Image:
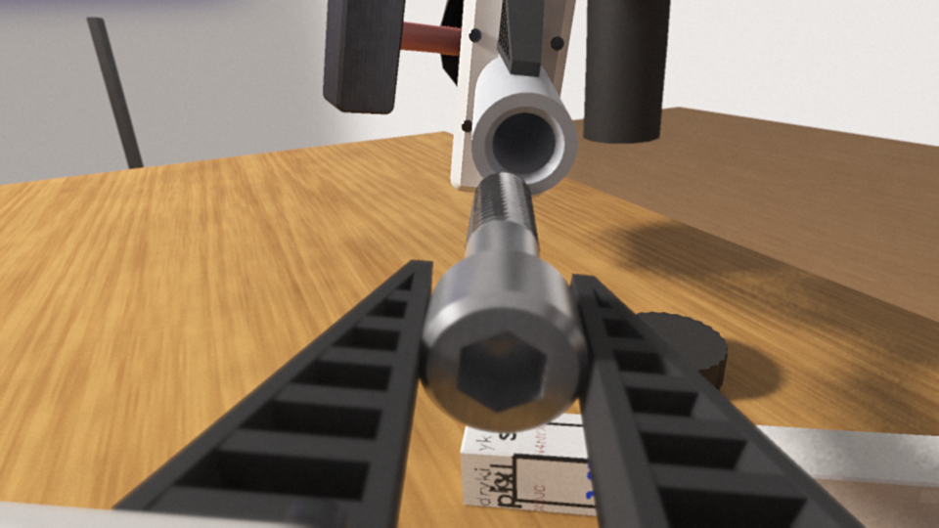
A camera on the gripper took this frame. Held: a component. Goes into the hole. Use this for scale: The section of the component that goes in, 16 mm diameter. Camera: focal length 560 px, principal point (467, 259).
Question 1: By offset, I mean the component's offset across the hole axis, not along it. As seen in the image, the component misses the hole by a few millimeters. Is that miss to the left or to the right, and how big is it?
To the left, 8 mm

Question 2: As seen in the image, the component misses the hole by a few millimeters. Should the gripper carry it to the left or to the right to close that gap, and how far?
To the right, 8 mm

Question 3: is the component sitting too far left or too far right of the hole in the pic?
too far left

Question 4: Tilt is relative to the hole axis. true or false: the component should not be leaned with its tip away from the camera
true

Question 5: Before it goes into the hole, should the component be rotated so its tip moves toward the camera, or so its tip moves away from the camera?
It should be rotated so its tip moves toward the camera.

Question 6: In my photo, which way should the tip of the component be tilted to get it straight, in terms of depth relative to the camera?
Toward the camera

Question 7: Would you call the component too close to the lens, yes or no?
No
